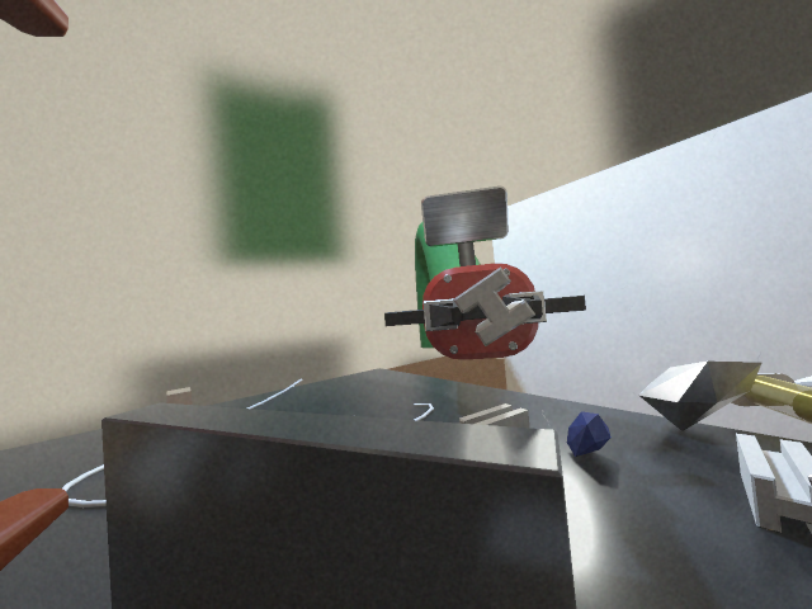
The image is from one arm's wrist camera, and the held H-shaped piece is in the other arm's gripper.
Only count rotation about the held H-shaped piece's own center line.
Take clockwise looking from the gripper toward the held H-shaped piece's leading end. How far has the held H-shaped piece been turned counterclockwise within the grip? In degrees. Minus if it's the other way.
-29

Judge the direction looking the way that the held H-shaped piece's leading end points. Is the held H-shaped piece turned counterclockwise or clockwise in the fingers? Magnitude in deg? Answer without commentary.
29° clockwise
